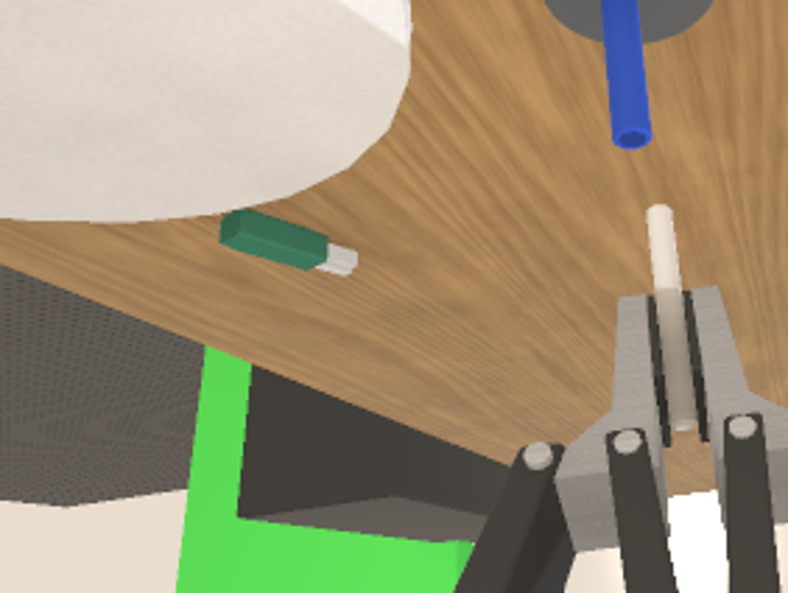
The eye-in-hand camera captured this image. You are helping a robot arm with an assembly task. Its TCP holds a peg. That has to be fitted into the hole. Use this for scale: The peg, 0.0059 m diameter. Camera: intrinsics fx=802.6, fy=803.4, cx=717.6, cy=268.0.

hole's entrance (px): (632, 139)
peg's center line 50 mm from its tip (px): (683, 416)
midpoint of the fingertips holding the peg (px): (672, 329)
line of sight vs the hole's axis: 58°
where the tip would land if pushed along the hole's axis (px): (650, 137)
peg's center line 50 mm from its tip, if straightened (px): (681, 419)
